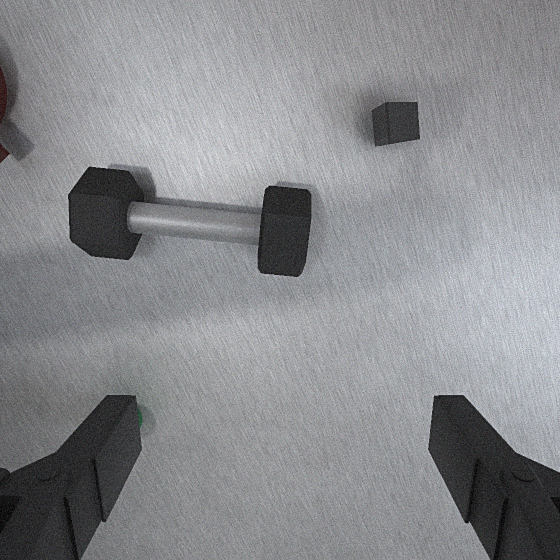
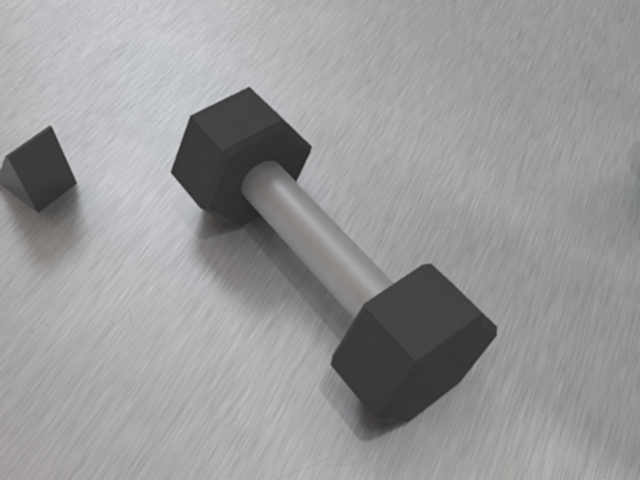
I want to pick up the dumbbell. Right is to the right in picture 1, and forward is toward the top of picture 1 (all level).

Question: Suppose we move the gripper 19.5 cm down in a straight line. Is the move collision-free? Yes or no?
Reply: Yes
